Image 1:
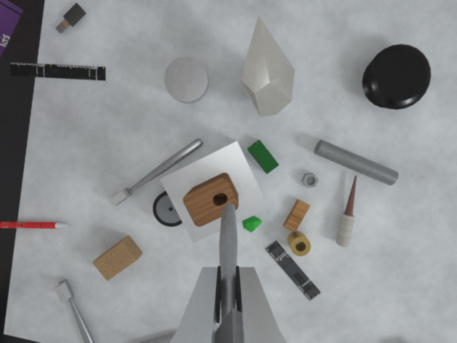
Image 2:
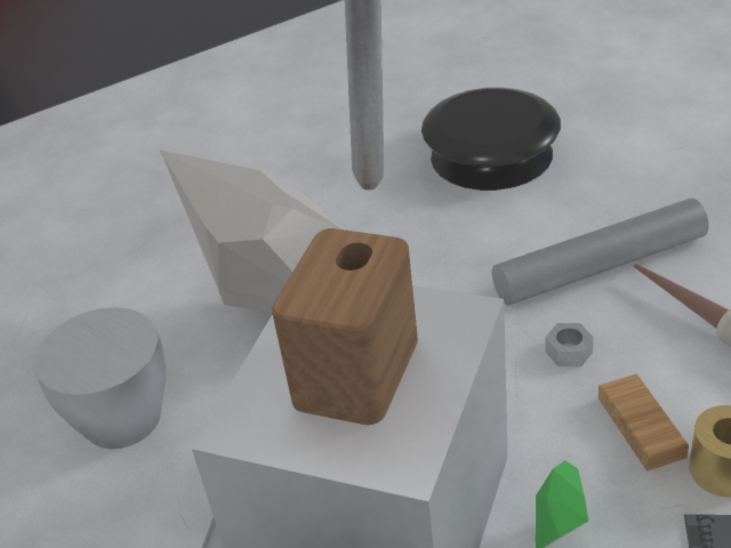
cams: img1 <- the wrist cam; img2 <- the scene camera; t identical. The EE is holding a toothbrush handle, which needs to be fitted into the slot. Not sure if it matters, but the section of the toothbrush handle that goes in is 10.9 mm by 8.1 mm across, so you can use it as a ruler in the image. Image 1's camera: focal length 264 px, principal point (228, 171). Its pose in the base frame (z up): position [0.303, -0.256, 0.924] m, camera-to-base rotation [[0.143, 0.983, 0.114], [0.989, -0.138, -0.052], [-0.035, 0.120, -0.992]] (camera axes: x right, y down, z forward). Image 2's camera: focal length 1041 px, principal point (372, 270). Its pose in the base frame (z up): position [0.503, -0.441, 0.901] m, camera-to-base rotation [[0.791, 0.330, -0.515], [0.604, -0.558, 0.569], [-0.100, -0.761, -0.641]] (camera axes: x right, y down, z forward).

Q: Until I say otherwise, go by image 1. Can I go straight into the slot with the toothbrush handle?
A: Not yet. Tilt the toothbrush handle's tail end 2° left and 4° up in the image, pivoting on its leading end. Twist it 32° clockwise, as seen from its tail end. Shift the toothbrush handle 7 mm left and 1 mm up in the image. Then slide it straight in.

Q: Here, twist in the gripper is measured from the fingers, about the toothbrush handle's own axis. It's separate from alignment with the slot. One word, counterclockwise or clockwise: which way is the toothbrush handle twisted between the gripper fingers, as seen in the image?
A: clockwise

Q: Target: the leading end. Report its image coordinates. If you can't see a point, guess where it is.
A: (228, 208)

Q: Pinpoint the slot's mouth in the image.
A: (220, 199)

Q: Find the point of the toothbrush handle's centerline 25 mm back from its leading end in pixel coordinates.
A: (228, 221)

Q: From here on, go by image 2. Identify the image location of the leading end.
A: (368, 182)

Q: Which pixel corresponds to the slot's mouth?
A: (354, 256)

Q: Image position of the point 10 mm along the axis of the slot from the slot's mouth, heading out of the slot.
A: (350, 228)

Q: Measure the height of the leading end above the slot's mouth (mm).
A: 22

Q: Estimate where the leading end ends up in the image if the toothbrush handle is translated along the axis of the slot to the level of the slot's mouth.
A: (376, 245)

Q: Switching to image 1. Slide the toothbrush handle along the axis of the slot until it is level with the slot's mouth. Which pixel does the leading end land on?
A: (229, 201)

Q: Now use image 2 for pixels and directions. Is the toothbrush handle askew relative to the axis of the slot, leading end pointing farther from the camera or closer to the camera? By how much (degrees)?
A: 2° farther

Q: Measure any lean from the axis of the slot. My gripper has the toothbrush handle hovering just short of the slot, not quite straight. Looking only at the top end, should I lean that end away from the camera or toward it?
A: Away from the camera.
